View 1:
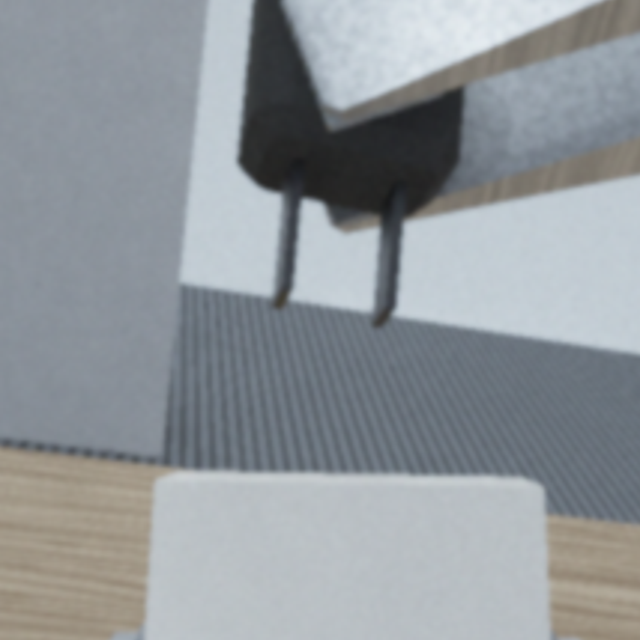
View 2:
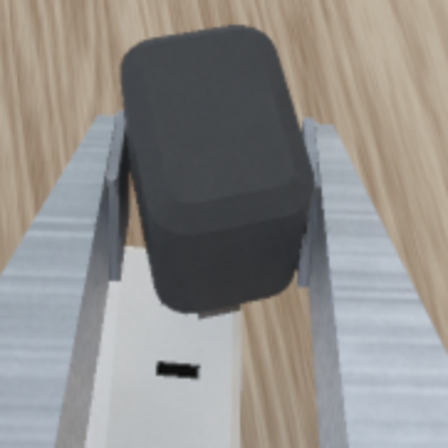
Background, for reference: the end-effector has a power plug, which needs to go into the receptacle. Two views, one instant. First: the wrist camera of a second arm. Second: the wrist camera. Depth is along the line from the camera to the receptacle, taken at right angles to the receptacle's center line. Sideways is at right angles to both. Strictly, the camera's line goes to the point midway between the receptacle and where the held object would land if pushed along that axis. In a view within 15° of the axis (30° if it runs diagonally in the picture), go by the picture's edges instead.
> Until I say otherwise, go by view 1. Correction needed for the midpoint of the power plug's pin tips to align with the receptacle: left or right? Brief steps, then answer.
Tip at [333, 310], receptacle at [318, 517]
Gap along the axis ≈ 27.3 mm
Pushed straight in, it lands at [329, 515]
Its miss has a component of 11.1 px right
Scale that way ≈ 8.72 px/mm
Offset = 11.1 / 8.72 = 1.3 mm
Answer: Left
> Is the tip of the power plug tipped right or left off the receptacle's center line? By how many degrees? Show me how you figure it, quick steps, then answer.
Tip at [333, 310]
20 mm back along its center line: [347, 156]
If it were straight, that would be at [336, 174]
The difference has a component of 10.3 px right
At about 8.02 px/mm, that's 10.3 / 8.02 = 1.3 mm
Its back end leans asin(1.3 / 20) = 4° that way, so its tip points left
Answer: Left, 4 degrees
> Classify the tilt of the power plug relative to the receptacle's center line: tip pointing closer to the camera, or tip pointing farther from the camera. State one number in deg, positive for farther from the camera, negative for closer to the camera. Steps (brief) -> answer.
Tip at [333, 310]
20 mm back along its center line: [347, 156]
If it were straight, that would be at [336, 174]
The difference has a component of 21.1 px closer to the camera
At about 5.55 px/mm, that's 21.1 / 5.55 = 3.8 mm
Its back end leans asin(3.8 / 20) = 11° that way, so its tip points farther from the camera
Answer: 11
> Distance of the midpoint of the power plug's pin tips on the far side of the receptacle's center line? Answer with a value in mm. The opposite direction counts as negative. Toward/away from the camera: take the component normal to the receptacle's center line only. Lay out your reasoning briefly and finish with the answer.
View 1: tip at [333, 310], receptacle at [318, 517]
View 2: tip at [209, 271], receptacle at [179, 334]
Let g be the gap along the axis, d the offset away from view 1's camera, and s the offset to the right in view 1
s ≈ 1.3 mm
In view 1 it looks 25.1 mm out along the axis: 0.91 g - 0.42 d = 25.1
In view 2 it looks 0.0 mm across the axis (right is positive): 0.92 d + 0.38 s = 0.0
Solving: g = 27.3 mm, d = -0.5 mm
Answer: -0.5
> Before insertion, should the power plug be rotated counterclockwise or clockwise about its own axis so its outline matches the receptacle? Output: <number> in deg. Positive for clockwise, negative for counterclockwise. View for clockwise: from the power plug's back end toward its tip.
14
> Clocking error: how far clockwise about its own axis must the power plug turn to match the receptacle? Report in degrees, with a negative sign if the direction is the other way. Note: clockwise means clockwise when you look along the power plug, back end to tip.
14
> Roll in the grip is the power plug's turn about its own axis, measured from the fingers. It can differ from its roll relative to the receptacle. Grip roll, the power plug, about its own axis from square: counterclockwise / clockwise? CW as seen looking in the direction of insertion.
Counterclockwise
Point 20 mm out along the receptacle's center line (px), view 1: [322, 365]
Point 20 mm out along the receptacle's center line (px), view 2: [203, 285]
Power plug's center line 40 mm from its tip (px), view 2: [214, 138]
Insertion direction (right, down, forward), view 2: [-0.25, 0.55, 0.80]
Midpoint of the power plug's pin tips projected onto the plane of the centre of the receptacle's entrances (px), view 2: [176, 341]
